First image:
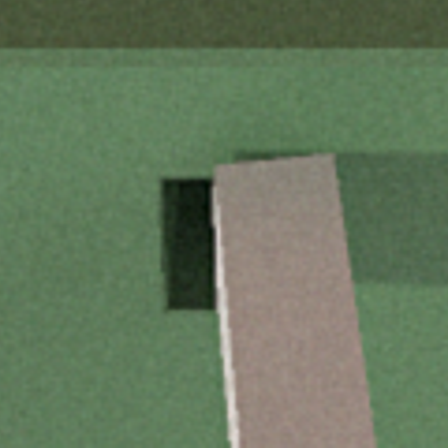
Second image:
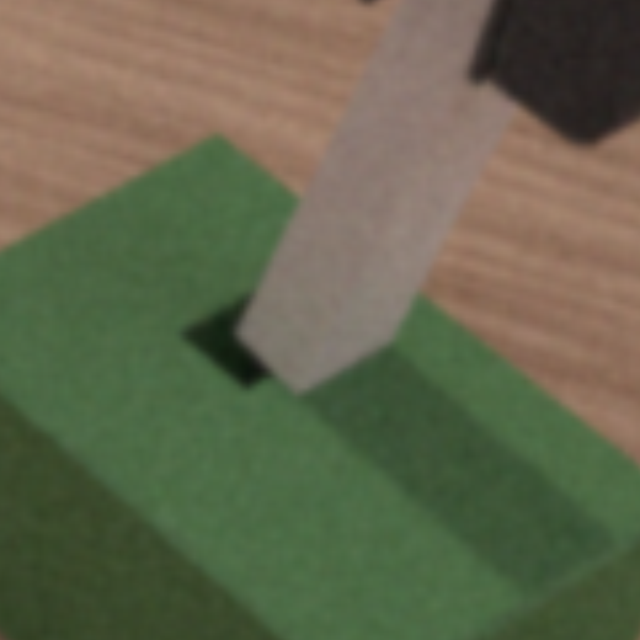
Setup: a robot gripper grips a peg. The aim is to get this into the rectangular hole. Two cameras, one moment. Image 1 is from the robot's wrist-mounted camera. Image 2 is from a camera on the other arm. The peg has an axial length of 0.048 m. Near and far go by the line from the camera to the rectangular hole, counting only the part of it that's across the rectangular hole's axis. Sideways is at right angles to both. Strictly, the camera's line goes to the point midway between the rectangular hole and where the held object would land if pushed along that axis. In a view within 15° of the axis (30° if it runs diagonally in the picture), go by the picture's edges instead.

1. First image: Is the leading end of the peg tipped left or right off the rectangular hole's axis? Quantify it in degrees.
7° left
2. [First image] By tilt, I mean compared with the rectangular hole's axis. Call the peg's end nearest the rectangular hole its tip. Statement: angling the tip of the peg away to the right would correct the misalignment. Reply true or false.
true
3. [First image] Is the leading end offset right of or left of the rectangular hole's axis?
right
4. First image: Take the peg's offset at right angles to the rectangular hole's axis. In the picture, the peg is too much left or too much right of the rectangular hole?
Too much right
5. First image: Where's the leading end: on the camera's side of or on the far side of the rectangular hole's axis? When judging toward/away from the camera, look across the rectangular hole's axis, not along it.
camera's side
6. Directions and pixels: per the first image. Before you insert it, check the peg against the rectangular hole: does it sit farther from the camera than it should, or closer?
Closer
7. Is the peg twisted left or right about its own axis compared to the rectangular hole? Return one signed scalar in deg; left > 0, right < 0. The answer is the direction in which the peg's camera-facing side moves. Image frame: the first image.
0
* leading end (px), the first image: (274, 225)
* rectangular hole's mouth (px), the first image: (225, 248)
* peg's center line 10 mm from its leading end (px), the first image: (295, 406)
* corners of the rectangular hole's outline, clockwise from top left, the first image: (162, 181), (285, 181), (287, 313), (167, 312)
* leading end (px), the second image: (312, 338)
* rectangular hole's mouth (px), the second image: (260, 333)
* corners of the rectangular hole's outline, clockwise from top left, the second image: (179, 332), (274, 280), (341, 334), (246, 388)
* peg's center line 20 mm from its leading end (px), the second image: (416, 137)
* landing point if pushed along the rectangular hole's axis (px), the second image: (310, 343)
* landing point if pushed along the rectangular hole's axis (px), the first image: (275, 216)
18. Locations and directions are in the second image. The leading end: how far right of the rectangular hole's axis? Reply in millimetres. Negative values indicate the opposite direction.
3.1
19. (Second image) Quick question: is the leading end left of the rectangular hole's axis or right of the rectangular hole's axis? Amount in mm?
3.1 mm right
